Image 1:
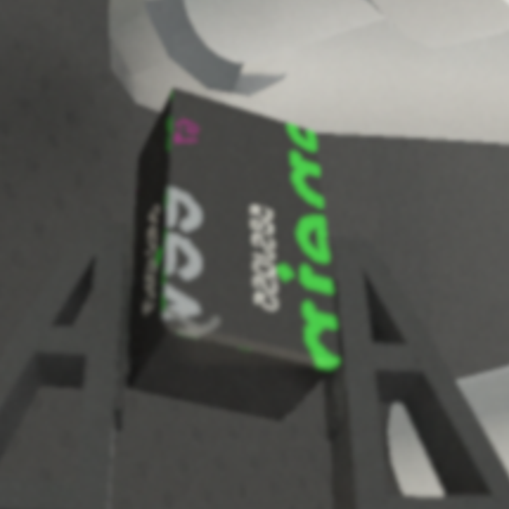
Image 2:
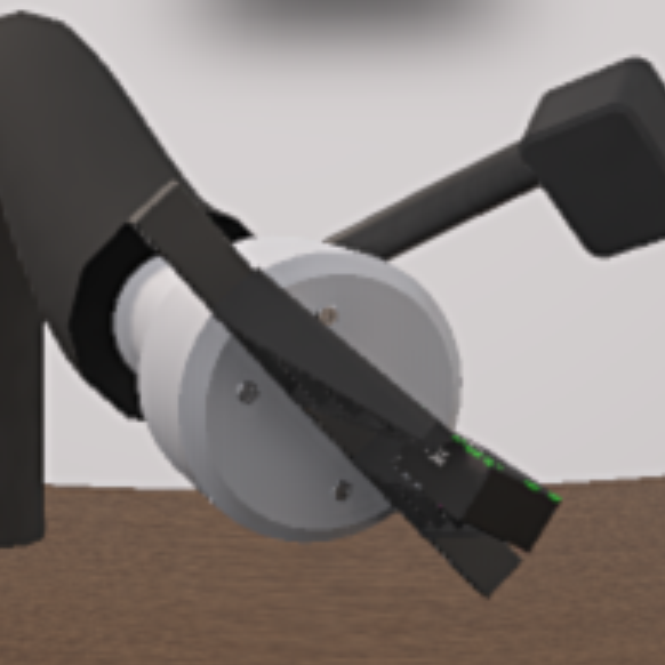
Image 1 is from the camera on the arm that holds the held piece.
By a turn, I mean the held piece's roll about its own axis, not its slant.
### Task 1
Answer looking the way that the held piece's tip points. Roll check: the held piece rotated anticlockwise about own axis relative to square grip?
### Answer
No

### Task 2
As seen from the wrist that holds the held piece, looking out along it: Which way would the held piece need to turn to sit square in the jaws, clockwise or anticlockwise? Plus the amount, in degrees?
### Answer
Anticlockwise, 17°

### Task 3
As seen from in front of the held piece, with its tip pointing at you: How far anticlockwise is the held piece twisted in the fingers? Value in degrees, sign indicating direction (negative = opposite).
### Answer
17

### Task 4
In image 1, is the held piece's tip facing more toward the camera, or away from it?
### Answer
Away

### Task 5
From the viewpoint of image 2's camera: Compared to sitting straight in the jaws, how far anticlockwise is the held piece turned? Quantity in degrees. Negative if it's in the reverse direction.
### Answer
17
